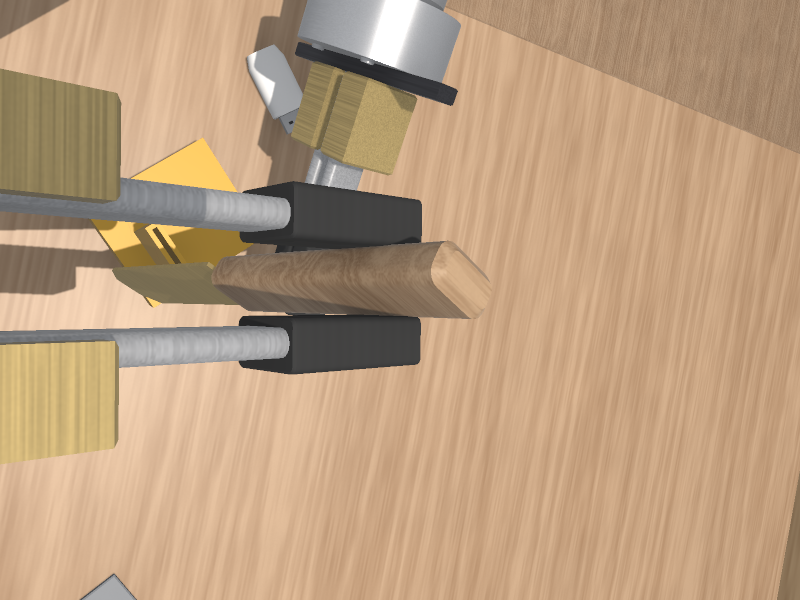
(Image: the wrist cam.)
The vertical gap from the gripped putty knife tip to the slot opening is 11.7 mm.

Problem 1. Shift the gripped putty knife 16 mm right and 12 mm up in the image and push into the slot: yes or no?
No. Swing the gripped putty knife's tail end 19 degrees left and 2 degrees down in the image, pivoting on its leading end. Turn it 23 degrees clockwise, as seen from its tail end. Then make that move, and push it straight in.
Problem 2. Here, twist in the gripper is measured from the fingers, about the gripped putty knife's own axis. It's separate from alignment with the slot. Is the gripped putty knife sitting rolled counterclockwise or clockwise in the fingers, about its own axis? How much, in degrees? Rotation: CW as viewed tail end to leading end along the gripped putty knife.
32 degrees clockwise
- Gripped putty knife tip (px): (128, 286)
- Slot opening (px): (171, 252)
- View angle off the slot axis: 7 degrees
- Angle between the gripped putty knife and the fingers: 90 degrees
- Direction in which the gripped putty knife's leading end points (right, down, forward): [-0.69, -0.01, 0.72]
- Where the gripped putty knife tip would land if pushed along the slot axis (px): (126, 284)
